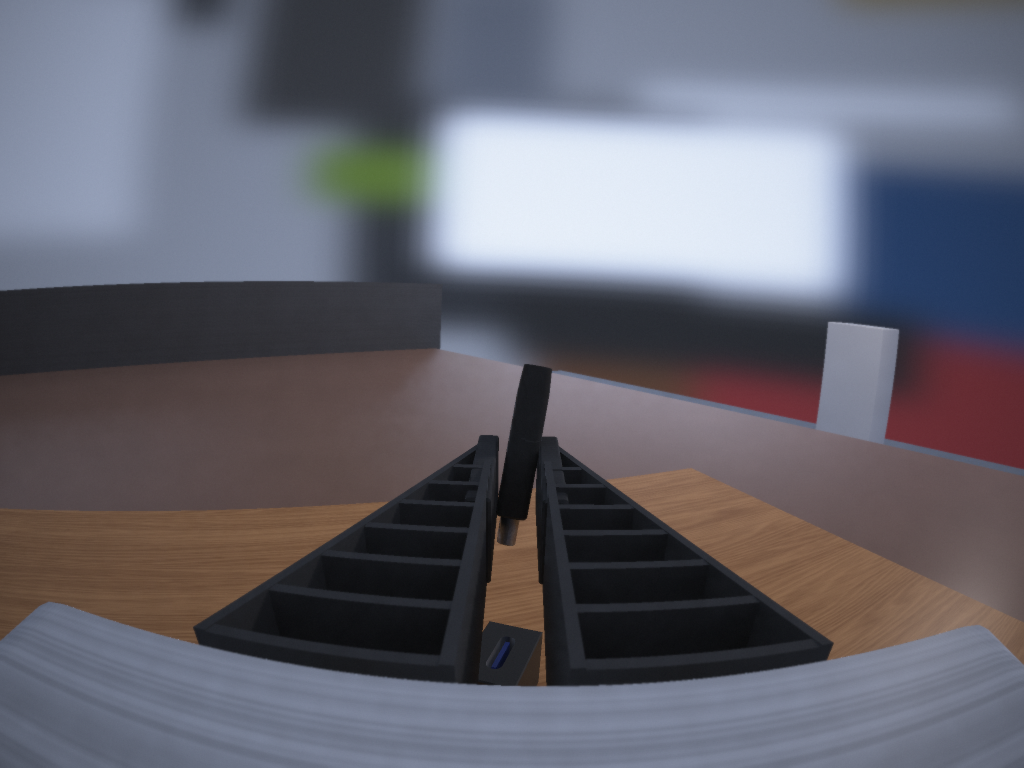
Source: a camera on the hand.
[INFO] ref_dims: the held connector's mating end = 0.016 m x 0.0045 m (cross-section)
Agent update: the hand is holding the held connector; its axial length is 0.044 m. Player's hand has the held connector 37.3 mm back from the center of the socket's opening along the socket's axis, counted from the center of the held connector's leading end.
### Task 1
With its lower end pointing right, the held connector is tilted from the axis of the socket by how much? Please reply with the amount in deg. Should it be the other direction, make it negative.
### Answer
-7.7

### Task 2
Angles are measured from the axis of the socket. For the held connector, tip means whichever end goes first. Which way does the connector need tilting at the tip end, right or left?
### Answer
Right

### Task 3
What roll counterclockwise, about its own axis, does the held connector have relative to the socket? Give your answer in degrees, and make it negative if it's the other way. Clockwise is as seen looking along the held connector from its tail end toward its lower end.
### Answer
16.6

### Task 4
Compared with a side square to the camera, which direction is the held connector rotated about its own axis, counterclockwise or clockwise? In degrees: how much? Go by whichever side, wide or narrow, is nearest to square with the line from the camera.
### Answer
2.2 degrees counterclockwise

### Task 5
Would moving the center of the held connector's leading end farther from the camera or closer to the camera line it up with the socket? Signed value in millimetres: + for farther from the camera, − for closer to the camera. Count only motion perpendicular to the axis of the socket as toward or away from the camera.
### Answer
0.0

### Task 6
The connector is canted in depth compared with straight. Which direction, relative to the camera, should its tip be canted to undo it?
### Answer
Away from the camera

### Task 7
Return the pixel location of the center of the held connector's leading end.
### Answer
(505, 538)

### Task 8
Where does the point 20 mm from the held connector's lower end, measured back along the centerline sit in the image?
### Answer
(519, 462)

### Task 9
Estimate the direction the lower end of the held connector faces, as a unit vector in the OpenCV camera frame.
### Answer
[-0.18, 0.98, -0.08]

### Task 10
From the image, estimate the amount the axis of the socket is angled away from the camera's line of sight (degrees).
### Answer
51.6

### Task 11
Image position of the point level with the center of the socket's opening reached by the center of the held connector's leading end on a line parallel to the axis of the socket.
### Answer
(501, 652)

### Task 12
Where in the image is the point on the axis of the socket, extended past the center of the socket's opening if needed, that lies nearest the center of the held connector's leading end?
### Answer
(505, 538)
